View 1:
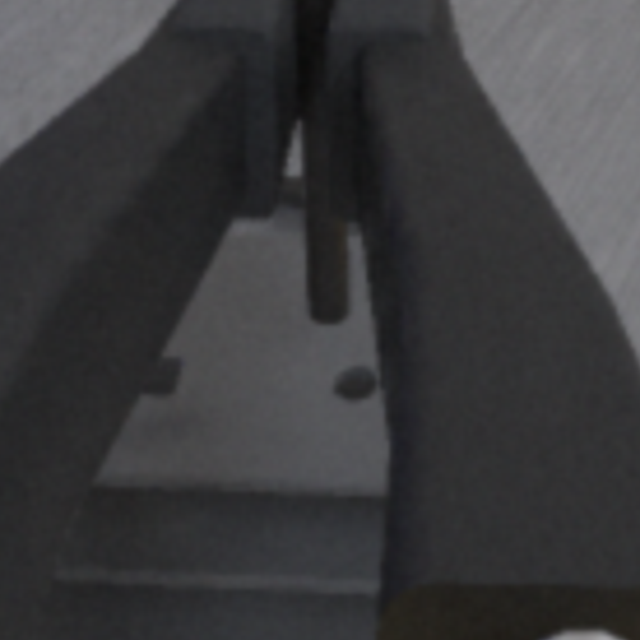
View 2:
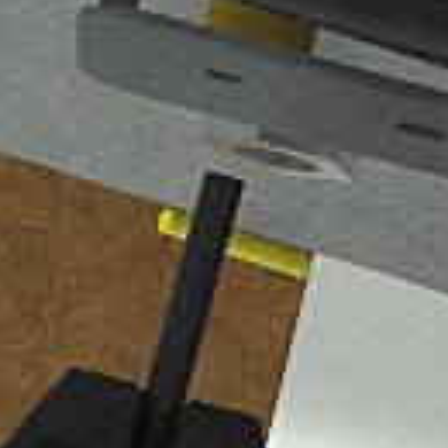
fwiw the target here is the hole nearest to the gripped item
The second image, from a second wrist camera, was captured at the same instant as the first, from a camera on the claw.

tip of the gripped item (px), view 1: (329, 310)
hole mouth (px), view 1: (354, 382)
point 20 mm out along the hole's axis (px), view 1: (346, 233)
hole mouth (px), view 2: (228, 78)
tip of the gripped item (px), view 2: (224, 177)
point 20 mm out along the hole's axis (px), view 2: (180, 265)
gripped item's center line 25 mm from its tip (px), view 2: (160, 412)
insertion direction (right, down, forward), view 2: [0.25, -0.97, 0.08]
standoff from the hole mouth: 10.1 mm
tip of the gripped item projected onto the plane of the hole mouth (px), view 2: (248, 83)
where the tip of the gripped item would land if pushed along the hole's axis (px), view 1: (334, 383)
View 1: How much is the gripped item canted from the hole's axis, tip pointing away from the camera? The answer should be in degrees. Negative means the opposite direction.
-1
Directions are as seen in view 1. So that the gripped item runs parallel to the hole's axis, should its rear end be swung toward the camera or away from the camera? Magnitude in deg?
toward, 1°
